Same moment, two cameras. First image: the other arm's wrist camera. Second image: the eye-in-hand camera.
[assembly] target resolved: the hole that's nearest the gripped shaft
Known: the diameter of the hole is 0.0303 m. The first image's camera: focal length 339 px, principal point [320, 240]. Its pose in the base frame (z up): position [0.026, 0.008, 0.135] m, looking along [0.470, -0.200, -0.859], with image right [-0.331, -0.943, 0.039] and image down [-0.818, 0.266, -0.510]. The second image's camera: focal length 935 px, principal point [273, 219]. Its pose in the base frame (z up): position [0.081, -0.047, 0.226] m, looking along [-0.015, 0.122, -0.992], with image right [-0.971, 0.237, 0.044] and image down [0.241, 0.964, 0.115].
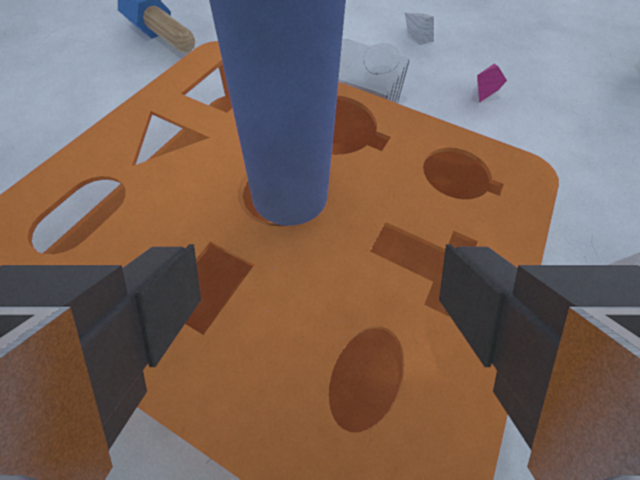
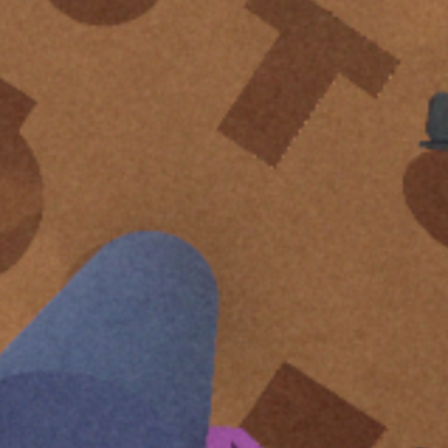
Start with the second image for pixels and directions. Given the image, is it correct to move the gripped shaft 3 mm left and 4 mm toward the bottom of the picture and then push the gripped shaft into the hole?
Yes. It's already straight, so go ahead.
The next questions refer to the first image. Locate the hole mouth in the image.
[280, 191]
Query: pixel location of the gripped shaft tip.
[290, 194]
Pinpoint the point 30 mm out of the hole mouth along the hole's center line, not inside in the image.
[274, 133]
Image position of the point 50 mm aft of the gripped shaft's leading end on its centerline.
[283, 77]
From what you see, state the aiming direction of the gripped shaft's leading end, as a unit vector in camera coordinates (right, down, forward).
[-0.04, 0.51, 0.86]
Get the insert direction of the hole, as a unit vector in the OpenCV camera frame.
[-0.04, 0.51, 0.86]
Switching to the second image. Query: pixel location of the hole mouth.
[134, 315]
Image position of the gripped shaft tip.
[148, 299]
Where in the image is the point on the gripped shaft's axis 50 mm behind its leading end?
[121, 361]
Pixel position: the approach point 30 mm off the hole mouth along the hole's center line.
[117, 350]
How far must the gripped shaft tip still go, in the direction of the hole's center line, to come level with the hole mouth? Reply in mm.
2 mm
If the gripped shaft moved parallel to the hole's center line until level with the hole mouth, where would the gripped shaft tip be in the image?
[149, 297]
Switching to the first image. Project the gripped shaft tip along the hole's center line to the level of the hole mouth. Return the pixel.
[290, 197]
